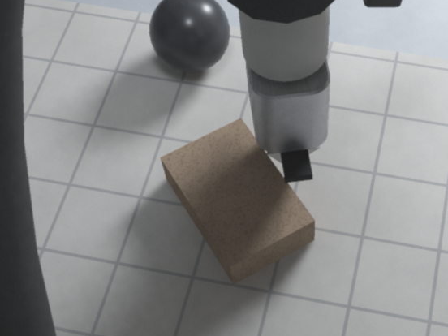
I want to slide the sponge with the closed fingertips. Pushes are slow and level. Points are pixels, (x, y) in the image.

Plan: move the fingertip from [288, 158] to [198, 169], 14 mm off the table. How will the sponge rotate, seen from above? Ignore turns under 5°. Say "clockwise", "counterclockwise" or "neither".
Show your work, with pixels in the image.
In the image, it goes mostly left.
The center of mass is at [237, 198].
The push's line passes above the center of mass.
Pushing left, above the center of mass, turns it counterclockwise.
Answer: counterclockwise
